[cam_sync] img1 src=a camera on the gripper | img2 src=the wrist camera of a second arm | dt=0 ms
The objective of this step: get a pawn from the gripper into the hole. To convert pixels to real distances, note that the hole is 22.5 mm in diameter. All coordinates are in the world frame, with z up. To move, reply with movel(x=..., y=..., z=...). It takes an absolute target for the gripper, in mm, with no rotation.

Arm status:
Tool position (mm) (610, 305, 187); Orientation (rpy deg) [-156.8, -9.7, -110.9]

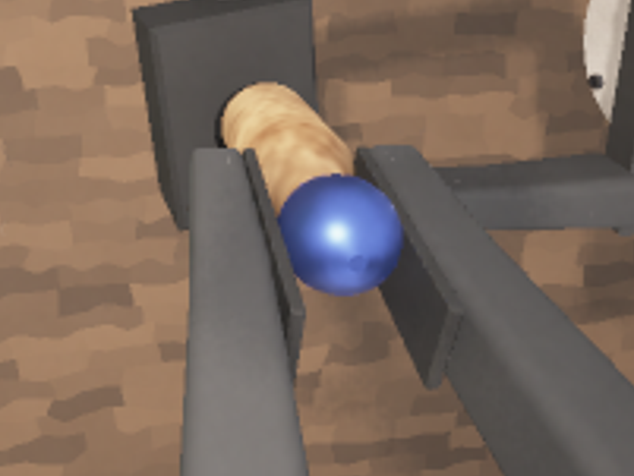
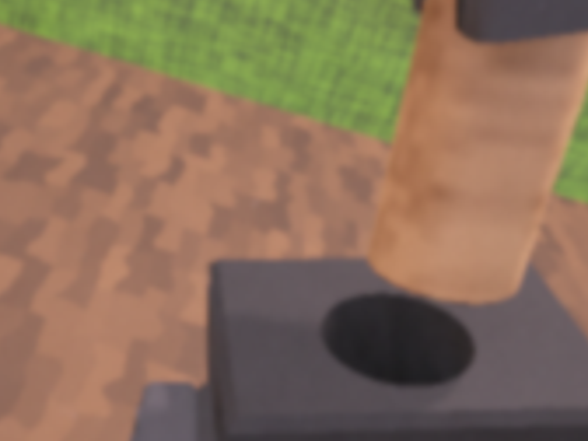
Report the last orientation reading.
[-156.8, -9.7, -110.9]
